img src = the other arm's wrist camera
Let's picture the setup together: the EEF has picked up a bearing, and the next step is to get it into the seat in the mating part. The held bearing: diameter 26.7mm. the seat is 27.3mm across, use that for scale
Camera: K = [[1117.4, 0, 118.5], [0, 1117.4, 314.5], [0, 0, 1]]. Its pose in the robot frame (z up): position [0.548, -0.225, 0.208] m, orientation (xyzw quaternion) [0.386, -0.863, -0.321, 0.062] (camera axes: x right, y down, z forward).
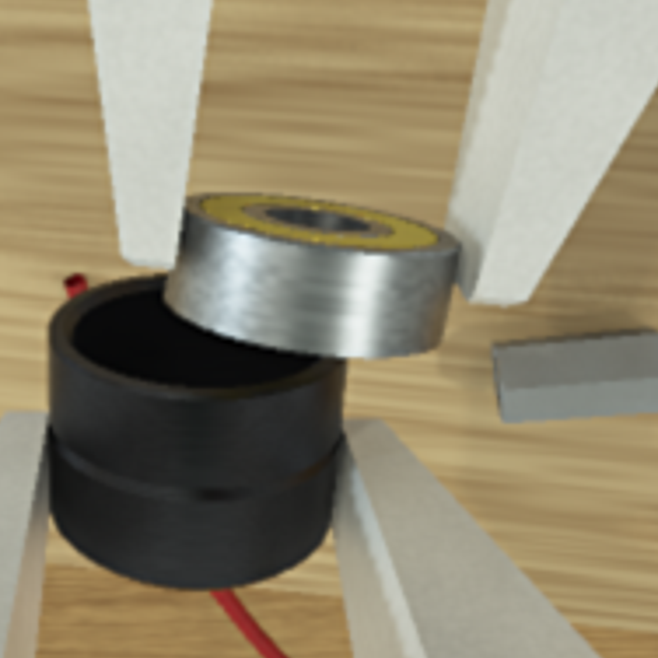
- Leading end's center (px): (301, 313)
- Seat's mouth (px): (197, 326)
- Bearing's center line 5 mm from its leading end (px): (310, 263)
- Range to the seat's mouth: 12.2 cm
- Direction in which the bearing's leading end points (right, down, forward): [-0.12, 0.96, 0.27]
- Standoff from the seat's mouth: 6.9 mm
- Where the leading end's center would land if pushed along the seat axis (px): (296, 377)
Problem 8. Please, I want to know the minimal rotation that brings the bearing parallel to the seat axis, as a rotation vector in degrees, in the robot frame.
[-5, -7, 5]
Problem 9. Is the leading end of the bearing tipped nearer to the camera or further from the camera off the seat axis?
Nearer
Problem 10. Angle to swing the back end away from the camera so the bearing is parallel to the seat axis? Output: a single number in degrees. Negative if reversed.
-9
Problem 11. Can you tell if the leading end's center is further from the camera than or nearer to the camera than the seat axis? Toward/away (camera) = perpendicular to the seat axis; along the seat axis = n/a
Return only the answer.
Nearer
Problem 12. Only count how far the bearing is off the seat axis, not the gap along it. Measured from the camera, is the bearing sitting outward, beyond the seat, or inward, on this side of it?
Inward
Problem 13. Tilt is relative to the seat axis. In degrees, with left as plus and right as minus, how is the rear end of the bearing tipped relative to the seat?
-5°
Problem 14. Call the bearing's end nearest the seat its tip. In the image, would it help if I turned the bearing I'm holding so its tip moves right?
Yes
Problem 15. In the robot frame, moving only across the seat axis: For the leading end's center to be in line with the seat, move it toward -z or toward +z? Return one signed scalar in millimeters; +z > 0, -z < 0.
-10.3
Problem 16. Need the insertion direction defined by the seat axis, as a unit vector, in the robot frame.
[-0.71, 0.67, 0.24]
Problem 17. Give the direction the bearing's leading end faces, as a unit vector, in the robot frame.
[-0.61, 0.69, 0.38]
